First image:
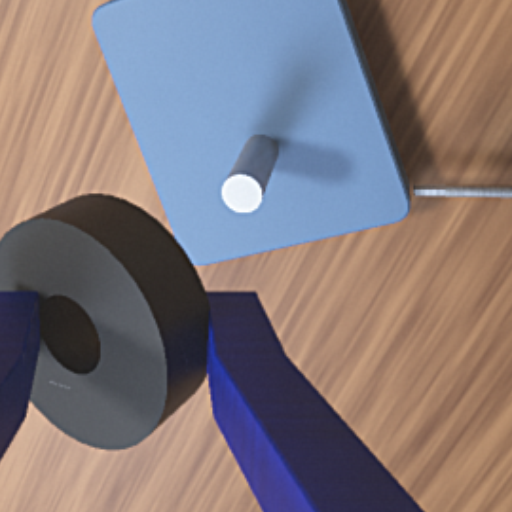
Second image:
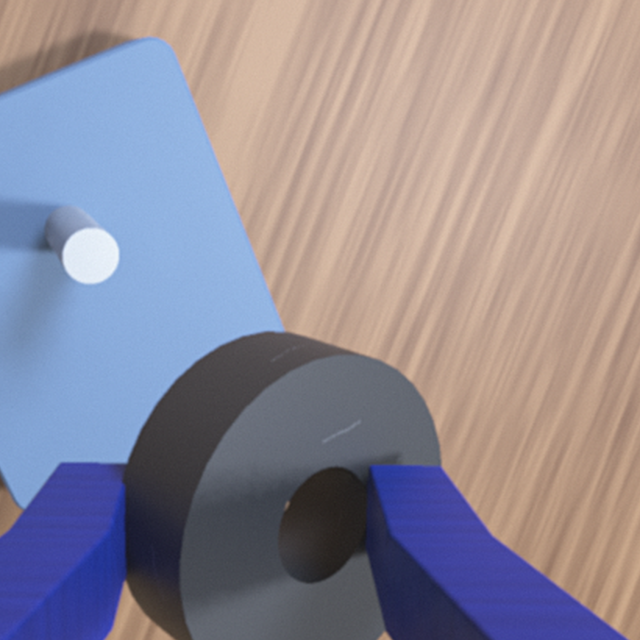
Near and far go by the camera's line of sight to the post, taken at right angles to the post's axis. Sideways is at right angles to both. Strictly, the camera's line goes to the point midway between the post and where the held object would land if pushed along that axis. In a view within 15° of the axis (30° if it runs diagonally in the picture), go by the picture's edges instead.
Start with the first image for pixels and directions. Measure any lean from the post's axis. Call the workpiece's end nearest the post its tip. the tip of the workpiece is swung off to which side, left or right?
right
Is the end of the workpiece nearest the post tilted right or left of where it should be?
right
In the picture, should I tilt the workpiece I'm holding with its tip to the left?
Yes
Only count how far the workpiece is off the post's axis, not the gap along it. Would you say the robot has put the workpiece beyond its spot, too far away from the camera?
No
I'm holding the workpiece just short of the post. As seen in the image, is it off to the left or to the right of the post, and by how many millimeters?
To the left, 13 mm
